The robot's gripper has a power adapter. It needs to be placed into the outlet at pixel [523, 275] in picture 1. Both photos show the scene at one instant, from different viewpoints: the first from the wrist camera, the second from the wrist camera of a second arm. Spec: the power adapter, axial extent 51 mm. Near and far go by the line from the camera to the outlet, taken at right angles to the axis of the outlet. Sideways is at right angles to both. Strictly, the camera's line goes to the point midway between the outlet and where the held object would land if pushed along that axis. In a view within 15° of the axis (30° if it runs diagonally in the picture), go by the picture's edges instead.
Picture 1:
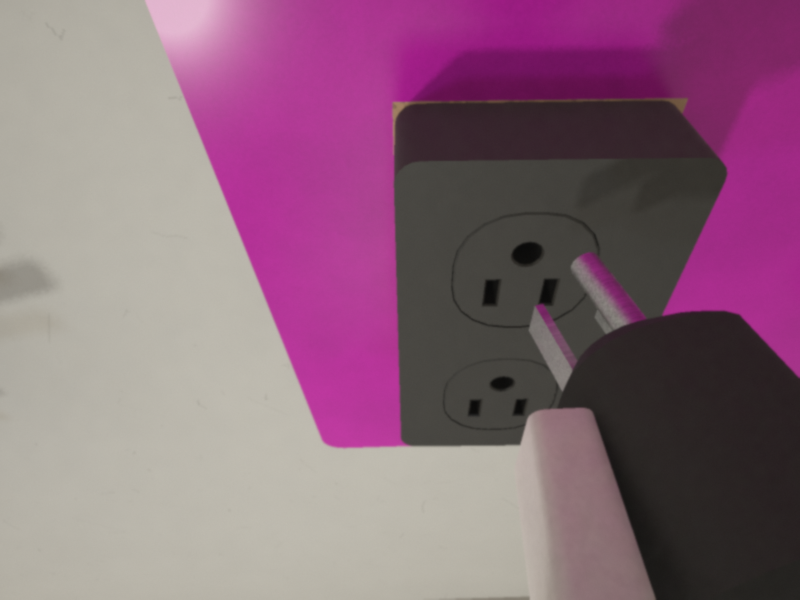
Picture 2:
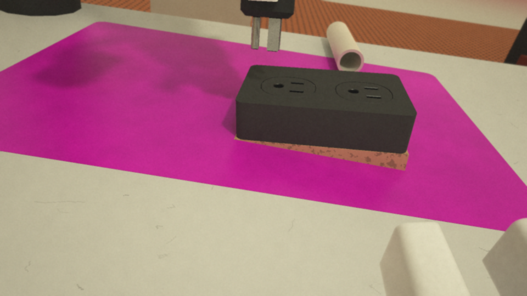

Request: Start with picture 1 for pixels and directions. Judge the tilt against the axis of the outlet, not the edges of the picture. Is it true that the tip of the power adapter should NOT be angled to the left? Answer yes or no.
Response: yes
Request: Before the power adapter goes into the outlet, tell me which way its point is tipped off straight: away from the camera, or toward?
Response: Toward
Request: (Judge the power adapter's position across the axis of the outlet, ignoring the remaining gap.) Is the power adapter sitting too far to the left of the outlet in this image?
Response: No
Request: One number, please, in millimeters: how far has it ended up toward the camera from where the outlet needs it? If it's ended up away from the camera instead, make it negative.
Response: +13.2 mm
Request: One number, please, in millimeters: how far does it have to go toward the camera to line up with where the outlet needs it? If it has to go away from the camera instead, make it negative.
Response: -13.2 mm
